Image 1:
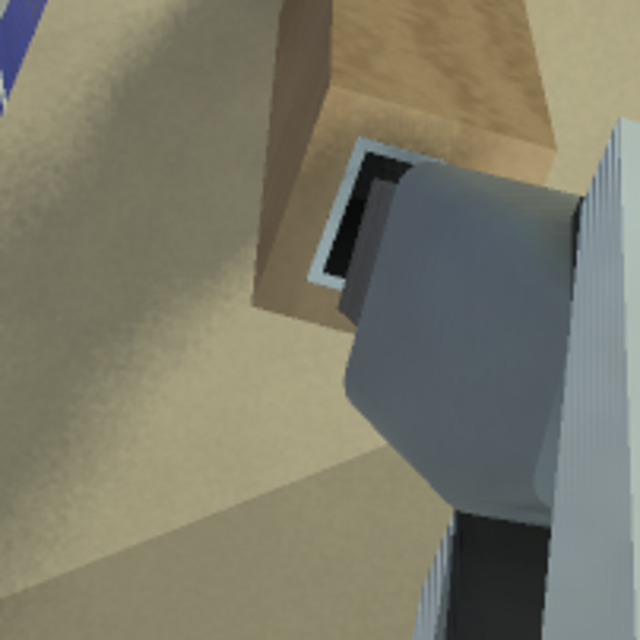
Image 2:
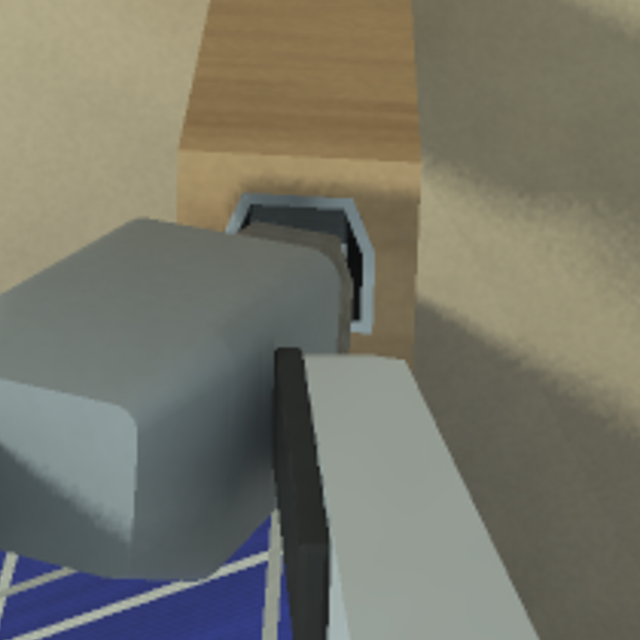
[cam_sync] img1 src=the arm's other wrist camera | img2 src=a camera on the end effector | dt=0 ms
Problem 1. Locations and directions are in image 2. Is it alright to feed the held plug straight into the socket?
No. Tilt the held plug's tail end 19 degrees right and 10 degrees away from the camera, pivoting on its tip. Then push it straight in.
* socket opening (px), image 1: (404, 228)
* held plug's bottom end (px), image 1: (409, 254)
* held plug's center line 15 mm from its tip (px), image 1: (491, 313)
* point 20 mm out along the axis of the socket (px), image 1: (412, 399)
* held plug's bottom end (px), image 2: (294, 283)
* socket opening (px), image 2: (295, 262)
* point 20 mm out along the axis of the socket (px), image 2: (284, 430)
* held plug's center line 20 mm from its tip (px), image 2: (169, 380)
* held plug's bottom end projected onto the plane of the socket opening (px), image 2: (295, 259)
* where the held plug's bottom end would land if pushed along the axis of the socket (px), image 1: (408, 229)
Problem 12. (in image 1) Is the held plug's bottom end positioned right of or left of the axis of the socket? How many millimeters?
0.2 mm right
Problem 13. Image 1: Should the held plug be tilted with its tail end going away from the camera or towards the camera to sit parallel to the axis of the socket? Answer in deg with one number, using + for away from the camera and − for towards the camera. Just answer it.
13
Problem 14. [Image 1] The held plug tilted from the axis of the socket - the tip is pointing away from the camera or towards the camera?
away
